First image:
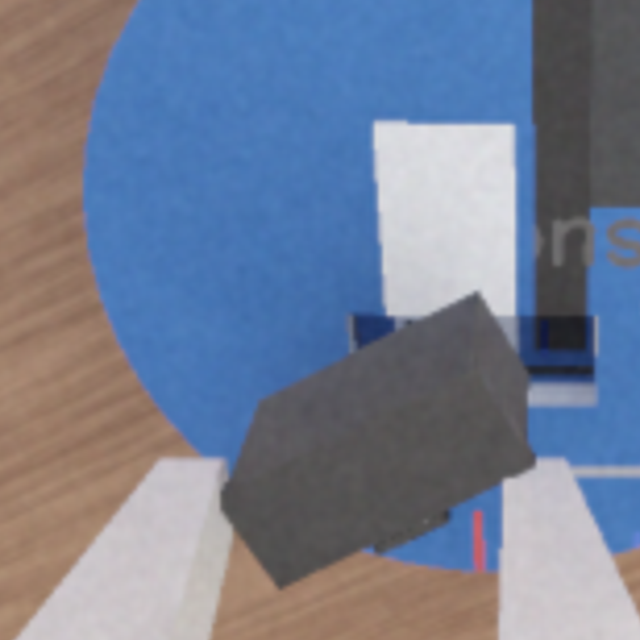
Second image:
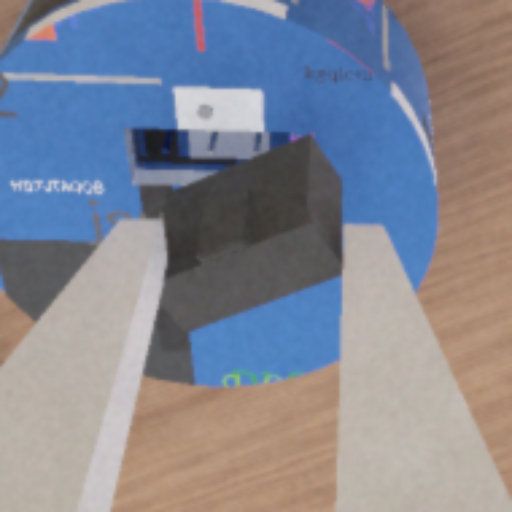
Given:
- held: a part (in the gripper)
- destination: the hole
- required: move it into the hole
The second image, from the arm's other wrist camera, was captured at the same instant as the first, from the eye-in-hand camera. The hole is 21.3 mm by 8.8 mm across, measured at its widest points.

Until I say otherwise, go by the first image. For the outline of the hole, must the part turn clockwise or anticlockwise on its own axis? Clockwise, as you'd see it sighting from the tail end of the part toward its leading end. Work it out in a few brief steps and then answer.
Across its leading end, its midline runs from [287, 439] to [504, 331]
Matched to the hole, that would run from [267, 385] to [520, 387]
So it's rolled about 28° anticlockwise
So: clockwise

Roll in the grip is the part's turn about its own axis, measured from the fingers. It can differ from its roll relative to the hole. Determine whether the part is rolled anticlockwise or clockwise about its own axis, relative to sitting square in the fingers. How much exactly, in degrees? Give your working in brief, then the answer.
Across its leading end, its midline runs from [287, 439] to [504, 331]
Square in the fingers, that would run from [267, 385] to [520, 387]
So it's rolled about 28° anticlockwise
So: anticlockwise, 28°

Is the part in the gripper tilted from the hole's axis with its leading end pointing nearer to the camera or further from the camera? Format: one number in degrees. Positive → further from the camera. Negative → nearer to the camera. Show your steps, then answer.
If it were straight, the part would be seen about 30° from end-on
It's seen about 25° from end-on
Its tail end leans 30 - 25 = 5° nearer to the camera, so its leading end points further from the camera
So: +5

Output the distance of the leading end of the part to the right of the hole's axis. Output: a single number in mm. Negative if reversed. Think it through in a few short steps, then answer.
Leading end at [394, 386], hole at [474, 360]
Gap along the axis ≈ 5.2 mm
Pushed straight in, it lands at [398, 355]
Its miss has a component of 75.7 px to the left
Scale that way ≈ 11.71 px/mm
Offset = 75.7 / 11.71 = 6.5 mm
So: -6.5
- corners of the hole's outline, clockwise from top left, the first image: [346, 314], [598, 316], [596, 405], [353, 404]
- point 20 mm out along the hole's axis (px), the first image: [465, 487]
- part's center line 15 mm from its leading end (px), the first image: [377, 468]
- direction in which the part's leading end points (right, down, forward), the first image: [-0.04, -0.51, 0.86]
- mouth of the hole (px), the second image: [209, 158]
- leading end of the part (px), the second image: [255, 185]
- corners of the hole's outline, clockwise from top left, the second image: [123, 127], [289, 132], [290, 188], [131, 184]
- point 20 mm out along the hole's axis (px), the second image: [190, 251]
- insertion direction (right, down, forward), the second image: [-0.05, -0.65, 0.76]
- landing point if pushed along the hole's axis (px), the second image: [258, 162]
